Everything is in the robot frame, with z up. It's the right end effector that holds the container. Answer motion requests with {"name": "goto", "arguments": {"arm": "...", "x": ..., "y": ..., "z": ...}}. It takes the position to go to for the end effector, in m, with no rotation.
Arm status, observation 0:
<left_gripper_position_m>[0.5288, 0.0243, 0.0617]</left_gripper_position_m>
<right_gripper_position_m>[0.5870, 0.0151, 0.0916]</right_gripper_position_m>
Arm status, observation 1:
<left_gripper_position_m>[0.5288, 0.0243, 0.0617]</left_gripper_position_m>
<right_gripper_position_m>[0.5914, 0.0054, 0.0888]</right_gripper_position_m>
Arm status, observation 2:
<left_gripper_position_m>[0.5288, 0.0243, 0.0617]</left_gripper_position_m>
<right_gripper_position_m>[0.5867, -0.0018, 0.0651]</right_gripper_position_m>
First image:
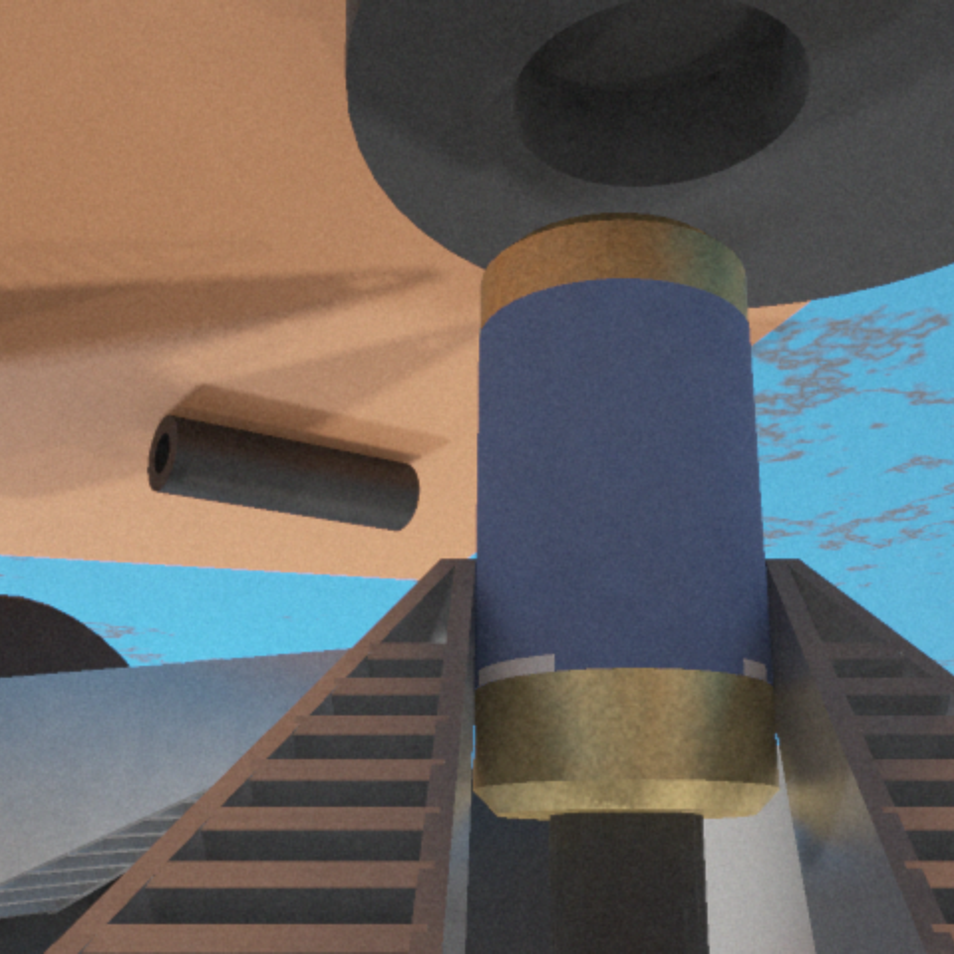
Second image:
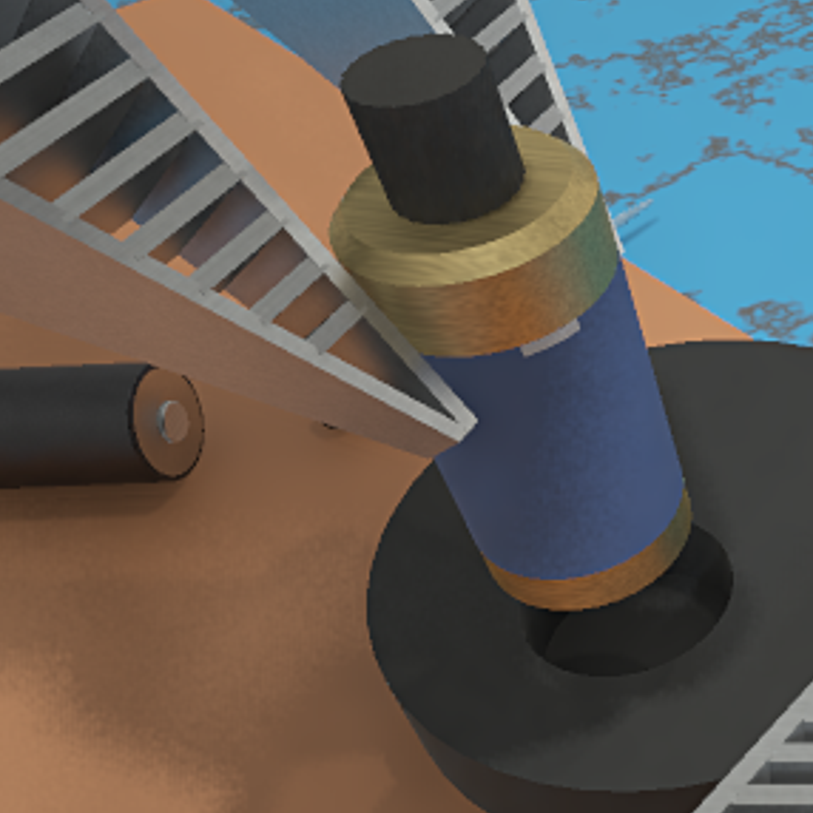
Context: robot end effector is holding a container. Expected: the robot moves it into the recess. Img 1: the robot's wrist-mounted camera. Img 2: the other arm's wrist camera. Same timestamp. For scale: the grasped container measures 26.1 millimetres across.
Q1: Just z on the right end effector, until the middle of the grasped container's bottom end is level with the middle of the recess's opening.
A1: {"name": "goto", "arguments": {"arm": "right", "x": 0.5867, "y": -0.0018, "z": 0.0476}}
